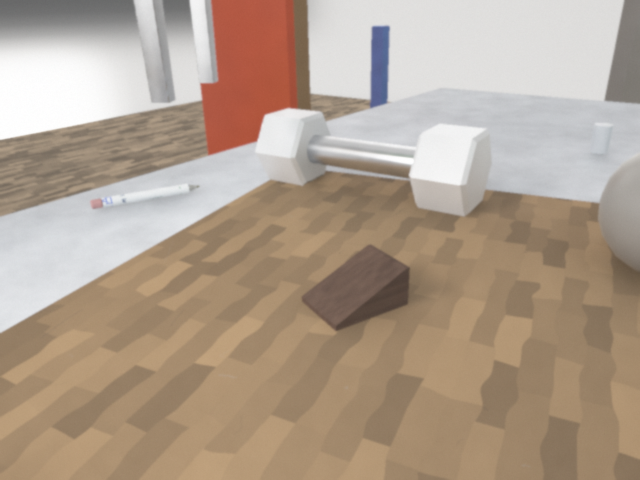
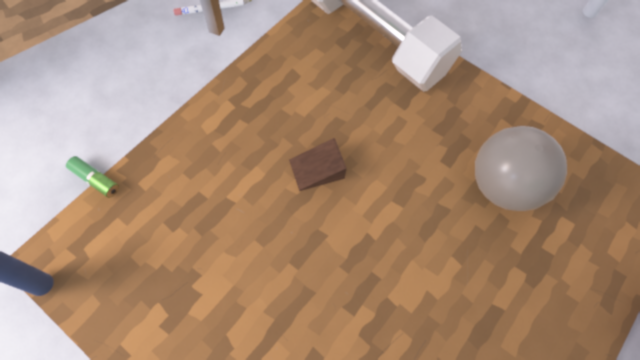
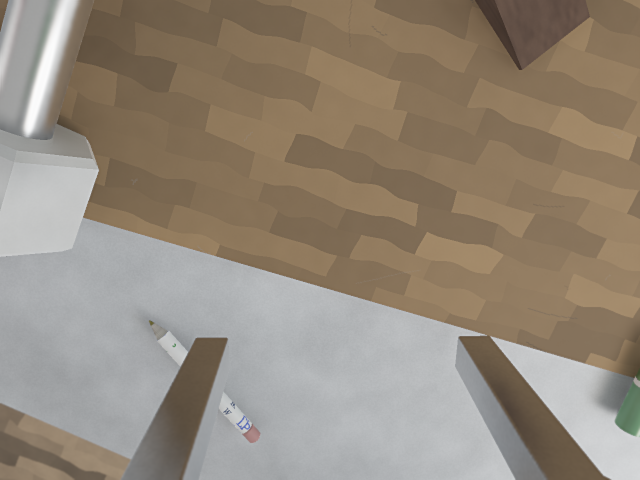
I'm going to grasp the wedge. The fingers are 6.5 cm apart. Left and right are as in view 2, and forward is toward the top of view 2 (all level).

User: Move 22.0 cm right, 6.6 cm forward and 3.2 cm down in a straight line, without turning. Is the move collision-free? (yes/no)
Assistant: yes
